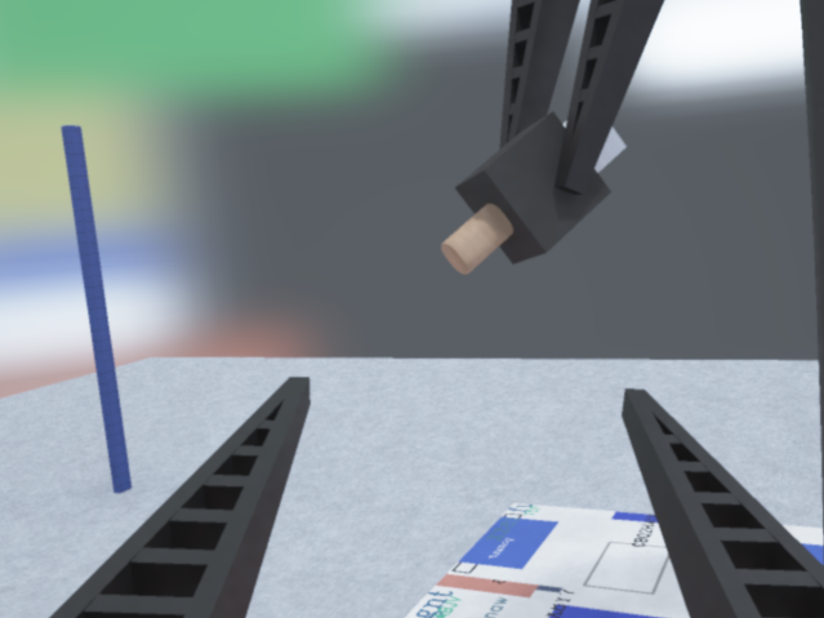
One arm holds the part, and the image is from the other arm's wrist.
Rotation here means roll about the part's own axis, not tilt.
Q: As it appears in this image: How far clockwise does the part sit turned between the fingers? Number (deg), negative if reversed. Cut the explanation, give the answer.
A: -14
